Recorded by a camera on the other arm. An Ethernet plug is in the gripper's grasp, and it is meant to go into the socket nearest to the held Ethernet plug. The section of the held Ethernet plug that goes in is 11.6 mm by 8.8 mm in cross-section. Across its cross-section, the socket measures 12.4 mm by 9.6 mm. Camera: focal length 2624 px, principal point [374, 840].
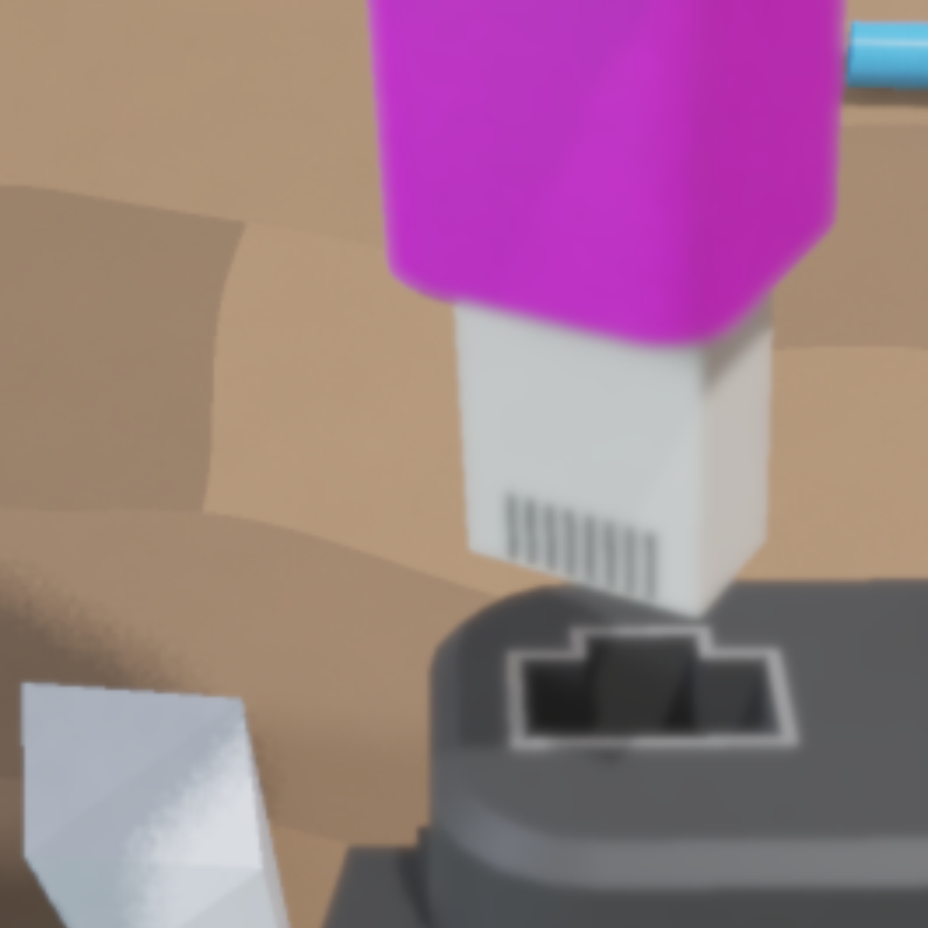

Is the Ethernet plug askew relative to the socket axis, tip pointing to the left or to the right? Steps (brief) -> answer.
Tip at [616, 548]
20 mm back along its center line: [610, 138]
If it were straight, that would be at [632, 120]
The difference has a component of 20.0 px to the left
At about 24.68 px/mm, that's 20.0 / 24.68 = 0.8 mm
Its tail end leans asin(0.8 / 20) = 2° that way, so its tip points to the right
So: Right

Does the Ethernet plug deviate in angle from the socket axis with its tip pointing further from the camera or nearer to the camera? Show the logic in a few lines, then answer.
Tip at [616, 548]
20 mm back along its center line: [610, 138]
If it were straight, that would be at [632, 120]
The difference has a component of 15.5 px nearer to the camera
At about 9.01 px/mm, that's 15.5 / 9.01 = 1.7 mm
Its tail end leans asin(1.7 / 20) = 5° that way, so its tip points further from the camera
So: Further

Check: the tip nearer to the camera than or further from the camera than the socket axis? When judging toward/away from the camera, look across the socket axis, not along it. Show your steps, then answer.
Tip at [616, 548], socket at [648, 697]
Gap along the axis ≈ 10.6 mm
Pushed straight in, it lands at [609, 744]
Its miss has a component of 47.8 px nearer to the camera
Scale that way ≈ 11.32 px/mm
Offset = 47.8 / 11.32 = 4.2 mm
So: Nearer

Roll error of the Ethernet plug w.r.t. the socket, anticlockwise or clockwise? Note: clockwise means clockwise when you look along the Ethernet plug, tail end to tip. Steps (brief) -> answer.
Across its tip, its midline runs from [506, 517] to [732, 581]
Matched to the socket, that would run from [489, 555] to [745, 542]
So it's rolled about 32° clockwise
So: Clockwise

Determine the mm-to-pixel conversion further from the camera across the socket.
11.0

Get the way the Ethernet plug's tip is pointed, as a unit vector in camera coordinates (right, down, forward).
[0.07, 0.76, 0.65]

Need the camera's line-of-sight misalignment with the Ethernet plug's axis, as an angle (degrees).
56 deg

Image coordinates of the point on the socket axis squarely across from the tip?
[657, 505]
